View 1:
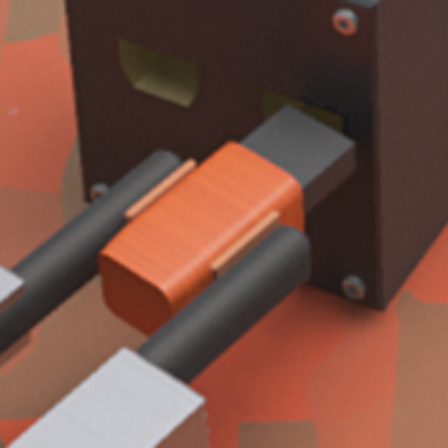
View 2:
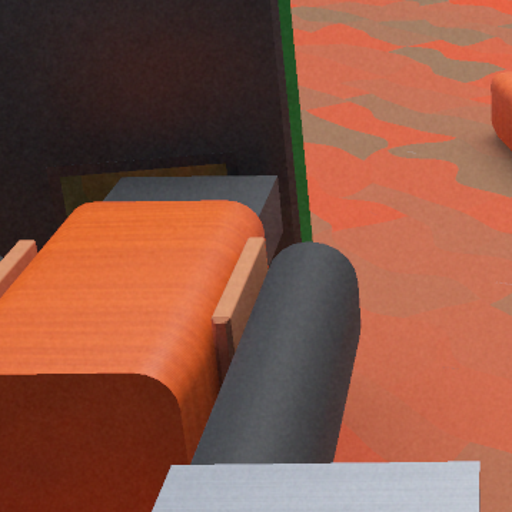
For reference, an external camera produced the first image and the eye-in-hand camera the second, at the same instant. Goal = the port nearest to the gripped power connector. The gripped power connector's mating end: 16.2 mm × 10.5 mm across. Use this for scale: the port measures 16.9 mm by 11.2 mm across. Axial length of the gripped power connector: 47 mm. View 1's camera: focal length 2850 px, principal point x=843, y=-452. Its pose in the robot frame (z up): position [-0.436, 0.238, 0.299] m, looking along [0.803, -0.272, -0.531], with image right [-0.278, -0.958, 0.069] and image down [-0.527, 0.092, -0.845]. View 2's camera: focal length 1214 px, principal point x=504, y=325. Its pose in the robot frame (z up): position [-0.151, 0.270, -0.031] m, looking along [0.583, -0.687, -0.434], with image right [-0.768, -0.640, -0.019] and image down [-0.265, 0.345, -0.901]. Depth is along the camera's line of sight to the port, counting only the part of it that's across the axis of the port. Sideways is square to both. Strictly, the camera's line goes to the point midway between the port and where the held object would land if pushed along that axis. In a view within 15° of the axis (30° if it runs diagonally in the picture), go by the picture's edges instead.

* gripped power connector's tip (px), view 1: x=322, y=143
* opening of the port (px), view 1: x=302, y=125
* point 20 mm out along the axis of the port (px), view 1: x=244, y=196
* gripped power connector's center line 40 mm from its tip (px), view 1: x=164, y=277
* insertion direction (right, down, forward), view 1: [0.37, -0.47, 0.80]
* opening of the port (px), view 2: x=151, y=220
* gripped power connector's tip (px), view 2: x=206, y=222
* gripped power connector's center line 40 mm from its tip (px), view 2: x=96, y=417
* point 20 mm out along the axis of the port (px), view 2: x=141, y=294
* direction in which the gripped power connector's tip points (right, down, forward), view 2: [-0.01, -0.45, 0.89]
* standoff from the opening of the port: 2.8 mm
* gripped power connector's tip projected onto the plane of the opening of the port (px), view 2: x=206, y=213
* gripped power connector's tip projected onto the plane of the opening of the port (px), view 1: x=330, y=134
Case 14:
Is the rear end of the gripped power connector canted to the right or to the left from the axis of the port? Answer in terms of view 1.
left
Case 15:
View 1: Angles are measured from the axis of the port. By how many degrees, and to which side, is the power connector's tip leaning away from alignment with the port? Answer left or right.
10 degrees, right
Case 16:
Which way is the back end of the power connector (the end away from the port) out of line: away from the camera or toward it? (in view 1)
Away from the camera
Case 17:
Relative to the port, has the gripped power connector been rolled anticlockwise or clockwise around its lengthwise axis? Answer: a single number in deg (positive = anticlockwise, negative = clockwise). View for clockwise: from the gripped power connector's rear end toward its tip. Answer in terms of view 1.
-1
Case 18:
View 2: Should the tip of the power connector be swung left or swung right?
It should be swung left.
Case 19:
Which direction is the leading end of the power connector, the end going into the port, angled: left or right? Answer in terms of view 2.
right
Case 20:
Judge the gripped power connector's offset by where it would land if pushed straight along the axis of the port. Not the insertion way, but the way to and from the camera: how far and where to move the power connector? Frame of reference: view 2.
1.3 mm farther from the camera
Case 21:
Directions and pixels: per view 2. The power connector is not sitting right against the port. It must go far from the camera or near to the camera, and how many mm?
Far from the camera, by 1.3 mm.
